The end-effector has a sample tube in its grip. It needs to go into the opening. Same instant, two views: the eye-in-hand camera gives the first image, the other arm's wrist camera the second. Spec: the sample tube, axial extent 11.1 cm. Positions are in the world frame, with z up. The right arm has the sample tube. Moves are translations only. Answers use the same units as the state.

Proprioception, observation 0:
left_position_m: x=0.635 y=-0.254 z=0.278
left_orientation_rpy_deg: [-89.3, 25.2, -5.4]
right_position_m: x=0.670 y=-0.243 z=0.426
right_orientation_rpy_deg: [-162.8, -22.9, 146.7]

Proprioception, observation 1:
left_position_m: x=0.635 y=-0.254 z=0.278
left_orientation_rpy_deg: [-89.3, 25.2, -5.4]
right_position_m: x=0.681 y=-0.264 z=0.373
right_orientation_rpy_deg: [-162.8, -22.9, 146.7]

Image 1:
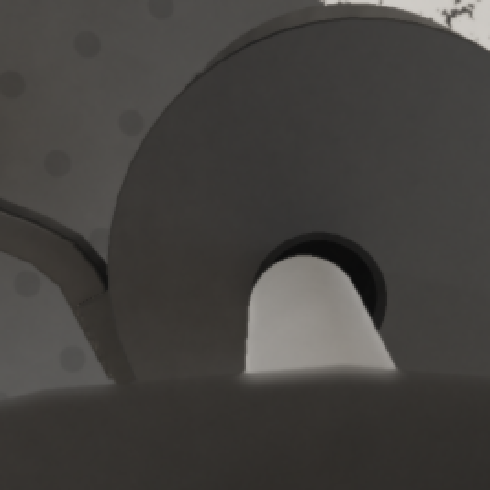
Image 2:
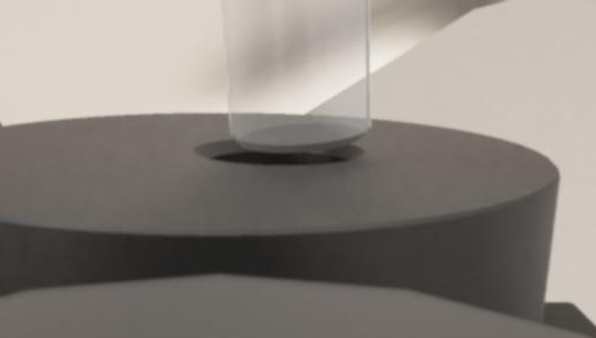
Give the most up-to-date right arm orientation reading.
[-162.8, -22.9, 146.7]
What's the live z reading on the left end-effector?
0.278 m
